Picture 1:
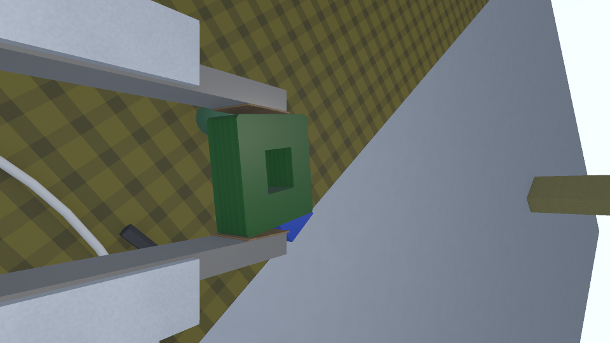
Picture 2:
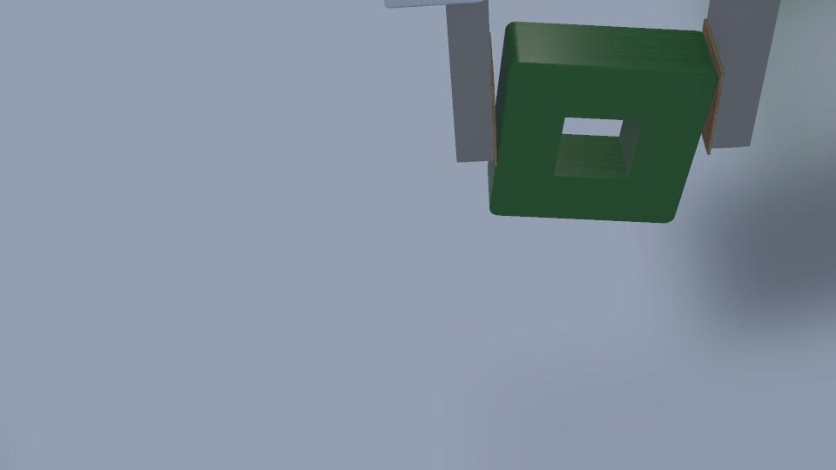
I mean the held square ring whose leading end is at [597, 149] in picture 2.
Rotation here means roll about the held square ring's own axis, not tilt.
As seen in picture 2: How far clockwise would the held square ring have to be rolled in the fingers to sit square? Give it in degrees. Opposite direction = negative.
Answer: -7
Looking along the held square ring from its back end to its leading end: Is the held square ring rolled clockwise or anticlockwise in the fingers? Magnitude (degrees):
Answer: anticlockwise, 7°
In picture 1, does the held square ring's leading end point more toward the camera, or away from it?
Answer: away
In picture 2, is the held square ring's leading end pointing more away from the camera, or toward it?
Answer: toward
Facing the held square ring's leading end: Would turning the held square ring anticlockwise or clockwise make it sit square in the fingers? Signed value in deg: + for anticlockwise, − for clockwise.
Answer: +7
